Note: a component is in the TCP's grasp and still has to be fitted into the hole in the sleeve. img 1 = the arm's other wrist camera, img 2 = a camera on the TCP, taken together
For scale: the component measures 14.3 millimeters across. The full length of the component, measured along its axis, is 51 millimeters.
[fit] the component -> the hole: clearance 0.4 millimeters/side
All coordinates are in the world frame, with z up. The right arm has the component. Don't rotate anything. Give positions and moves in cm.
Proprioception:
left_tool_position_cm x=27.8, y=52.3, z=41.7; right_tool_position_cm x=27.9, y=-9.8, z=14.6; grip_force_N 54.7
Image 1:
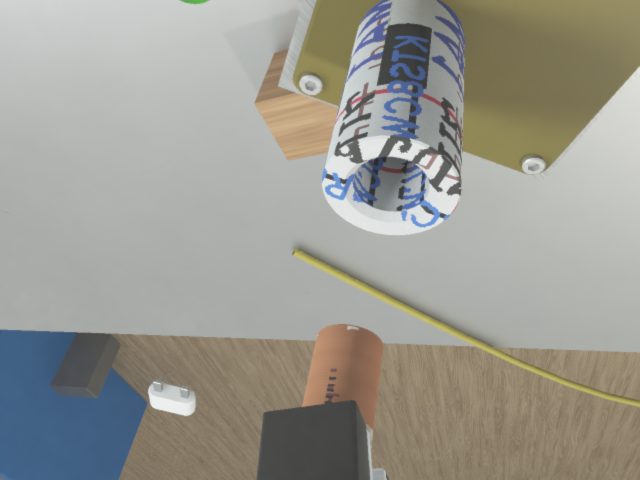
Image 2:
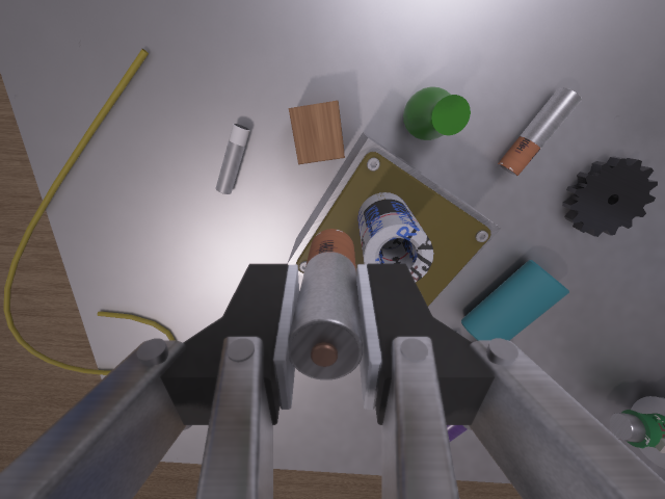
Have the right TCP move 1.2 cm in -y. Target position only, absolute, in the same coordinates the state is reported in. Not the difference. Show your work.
Now at x=27.9, y=-9.8, z=14.6
Move by x=0.0, y=-1.2, z=0.0
x: 27.9 + 0.0 = 27.9
y: -9.8 - 1.2 = -11.0
z: 14.6 + 0.0 = 14.6
Final answer: x=27.9, y=-11.0, z=14.6
